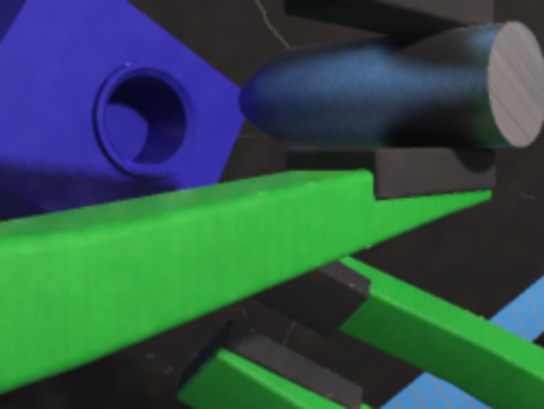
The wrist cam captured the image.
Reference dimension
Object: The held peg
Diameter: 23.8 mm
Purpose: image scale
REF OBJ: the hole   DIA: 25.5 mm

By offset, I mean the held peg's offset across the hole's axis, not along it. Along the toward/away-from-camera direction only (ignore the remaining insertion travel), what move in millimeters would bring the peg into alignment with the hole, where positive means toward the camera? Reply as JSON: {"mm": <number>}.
{"mm": -9.3}
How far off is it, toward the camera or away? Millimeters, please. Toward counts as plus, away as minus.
+9.3 mm
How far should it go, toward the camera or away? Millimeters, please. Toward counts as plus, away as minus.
-9.3 mm
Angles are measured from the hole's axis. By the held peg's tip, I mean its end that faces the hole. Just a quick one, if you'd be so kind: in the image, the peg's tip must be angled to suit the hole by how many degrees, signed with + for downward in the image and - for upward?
+2°
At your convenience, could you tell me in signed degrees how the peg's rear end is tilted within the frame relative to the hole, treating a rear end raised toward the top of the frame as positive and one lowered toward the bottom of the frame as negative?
-2°
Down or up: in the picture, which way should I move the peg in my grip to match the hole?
down
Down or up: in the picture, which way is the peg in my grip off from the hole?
up
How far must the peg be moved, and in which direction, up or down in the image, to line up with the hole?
2.0 mm down
